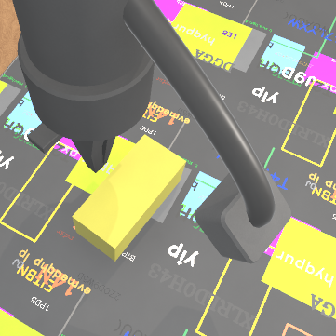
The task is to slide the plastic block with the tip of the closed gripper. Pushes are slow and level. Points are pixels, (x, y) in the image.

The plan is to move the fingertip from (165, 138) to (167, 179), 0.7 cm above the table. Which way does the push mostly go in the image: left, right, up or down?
down

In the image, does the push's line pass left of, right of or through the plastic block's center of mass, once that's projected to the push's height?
Right of it

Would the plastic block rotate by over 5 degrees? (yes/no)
yes
